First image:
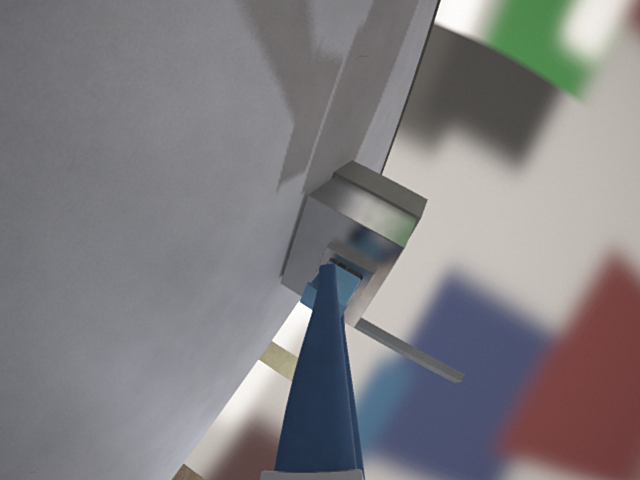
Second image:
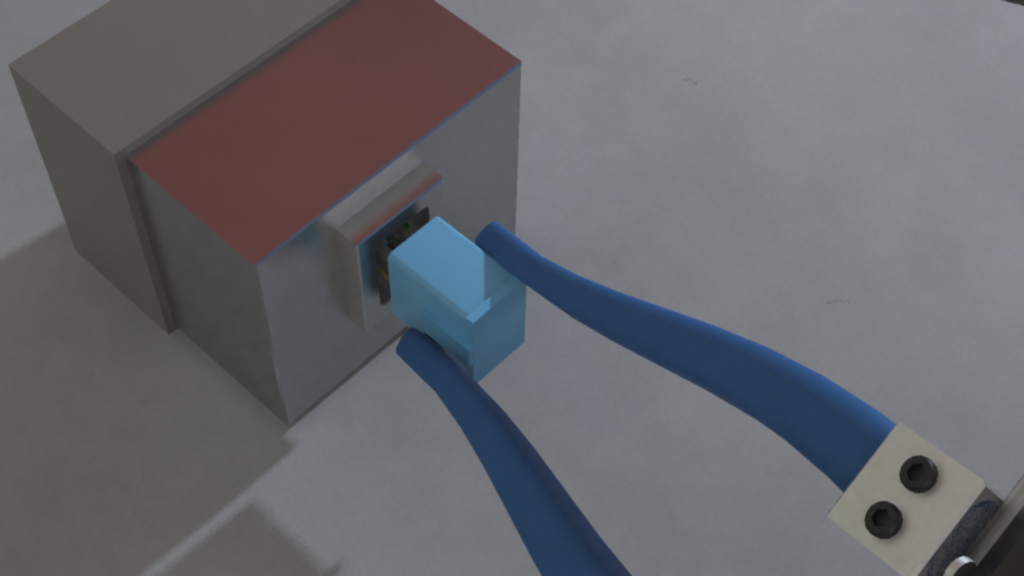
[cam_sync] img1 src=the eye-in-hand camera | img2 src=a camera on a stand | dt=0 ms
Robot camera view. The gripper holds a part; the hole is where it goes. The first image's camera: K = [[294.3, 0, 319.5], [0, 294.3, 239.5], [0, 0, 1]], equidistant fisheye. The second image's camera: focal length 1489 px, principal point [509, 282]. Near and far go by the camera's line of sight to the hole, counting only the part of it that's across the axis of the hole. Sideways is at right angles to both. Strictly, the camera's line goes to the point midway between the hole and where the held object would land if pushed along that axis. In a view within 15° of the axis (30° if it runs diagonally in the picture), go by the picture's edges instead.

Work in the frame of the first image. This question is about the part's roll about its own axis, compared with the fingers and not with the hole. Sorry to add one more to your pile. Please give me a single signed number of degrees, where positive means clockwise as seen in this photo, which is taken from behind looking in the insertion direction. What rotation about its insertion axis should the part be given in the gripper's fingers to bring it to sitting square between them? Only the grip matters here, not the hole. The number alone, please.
-30
